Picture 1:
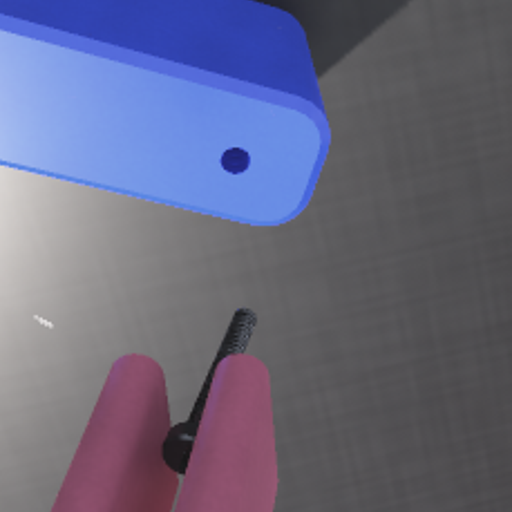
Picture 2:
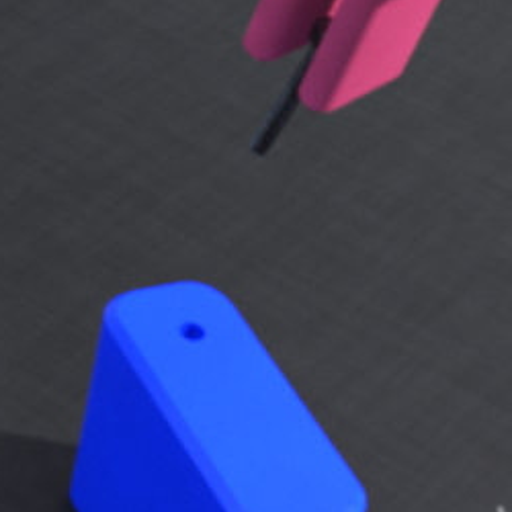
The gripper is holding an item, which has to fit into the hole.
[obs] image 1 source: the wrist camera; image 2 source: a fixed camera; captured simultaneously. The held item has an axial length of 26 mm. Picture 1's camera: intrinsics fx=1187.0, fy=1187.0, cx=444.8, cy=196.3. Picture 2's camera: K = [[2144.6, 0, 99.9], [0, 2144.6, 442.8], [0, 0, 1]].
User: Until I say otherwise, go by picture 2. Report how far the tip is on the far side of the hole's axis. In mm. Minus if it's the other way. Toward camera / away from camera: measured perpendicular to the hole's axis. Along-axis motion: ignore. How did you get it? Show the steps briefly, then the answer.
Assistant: Picture 2: tip at (257, 148), hole at (192, 331)
Picture 1: tip at (245, 316), hole at (235, 160)
Let g be the gap along the axis, d the offset away from picture 2's camera, and s the offset to the right in picture 2
s ≈ 3.4 mm
In picture 2 it looks 28.5 mm out along the axis: 0.77 g + 0.64 d = 28.5
In picture 1 it looks -0.4 mm across the axis (right is positive): 0.56 d - 0.83 s = -0.4
Solving: g = 33.4 mm, d = 4.3 mm
=> 4.3
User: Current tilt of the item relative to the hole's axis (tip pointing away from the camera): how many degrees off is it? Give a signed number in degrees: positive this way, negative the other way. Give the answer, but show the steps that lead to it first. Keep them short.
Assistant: If it were straight, the item would be seen about 56° from end-on
It's seen about 49° from end-on
Its back end leans 56 - 49 = 7° towards the camera, so its tip points away from the camera
=> 7
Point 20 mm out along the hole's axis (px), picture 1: (241, 226)
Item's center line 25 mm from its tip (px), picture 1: (187, 454)
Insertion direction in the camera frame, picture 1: [-0.19, -0.46, 0.87]
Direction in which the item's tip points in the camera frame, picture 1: [0.10, -0.49, 0.86]
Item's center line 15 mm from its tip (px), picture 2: (301, 80)
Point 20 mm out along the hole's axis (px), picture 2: (215, 231)
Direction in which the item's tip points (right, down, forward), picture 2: [-0.36, 0.54, 0.76]
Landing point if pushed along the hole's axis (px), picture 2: (216, 320)
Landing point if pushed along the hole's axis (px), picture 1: (235, 193)
